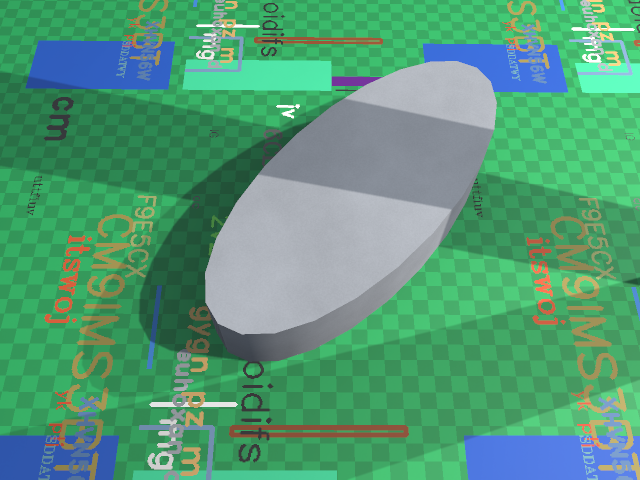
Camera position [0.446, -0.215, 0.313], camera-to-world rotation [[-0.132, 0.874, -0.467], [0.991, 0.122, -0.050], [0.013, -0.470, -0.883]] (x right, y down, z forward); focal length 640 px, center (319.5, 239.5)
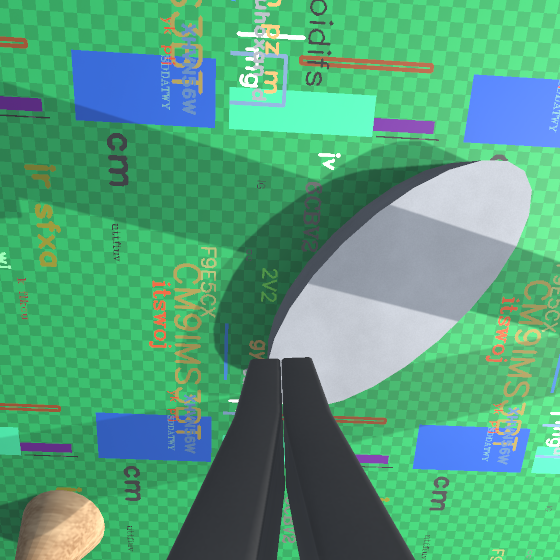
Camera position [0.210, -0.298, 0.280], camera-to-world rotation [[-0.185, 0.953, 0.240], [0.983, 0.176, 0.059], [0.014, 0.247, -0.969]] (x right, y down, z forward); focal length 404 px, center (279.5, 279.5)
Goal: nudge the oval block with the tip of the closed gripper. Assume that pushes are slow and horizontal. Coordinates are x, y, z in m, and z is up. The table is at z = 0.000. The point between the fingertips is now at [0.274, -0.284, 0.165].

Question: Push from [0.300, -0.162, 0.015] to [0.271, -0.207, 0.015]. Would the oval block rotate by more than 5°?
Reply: No.
